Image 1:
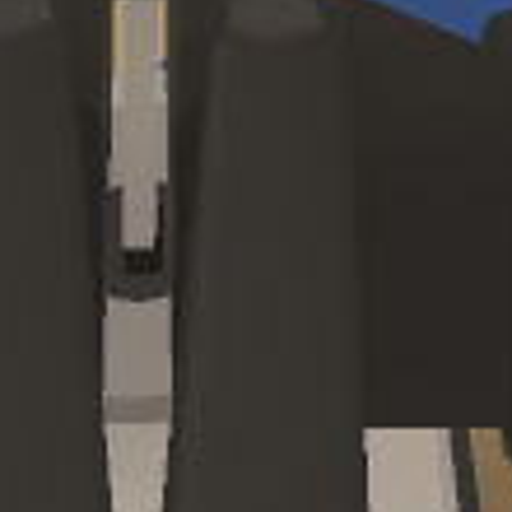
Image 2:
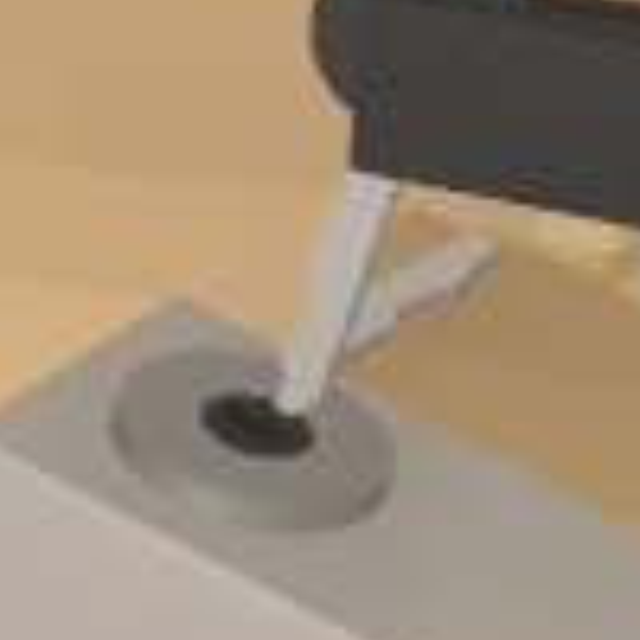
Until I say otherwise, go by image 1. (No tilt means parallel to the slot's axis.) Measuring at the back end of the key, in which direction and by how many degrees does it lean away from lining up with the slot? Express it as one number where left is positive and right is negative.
-6°
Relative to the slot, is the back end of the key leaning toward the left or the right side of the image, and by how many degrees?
Toward the right side, 6 degrees
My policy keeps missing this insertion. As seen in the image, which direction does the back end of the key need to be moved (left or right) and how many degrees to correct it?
Left, 6 degrees
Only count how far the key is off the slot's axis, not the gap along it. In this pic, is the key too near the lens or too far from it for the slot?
Too near
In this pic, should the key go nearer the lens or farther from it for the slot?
Farther
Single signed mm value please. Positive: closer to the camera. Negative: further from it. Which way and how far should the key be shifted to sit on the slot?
-2.8
